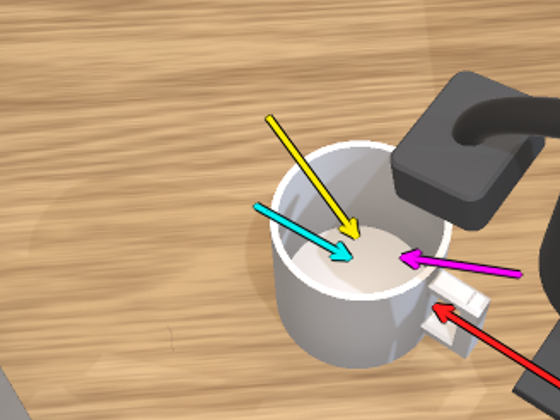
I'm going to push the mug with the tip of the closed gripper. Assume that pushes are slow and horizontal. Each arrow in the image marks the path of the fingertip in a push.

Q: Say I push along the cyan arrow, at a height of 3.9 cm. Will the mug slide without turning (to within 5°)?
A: Yes
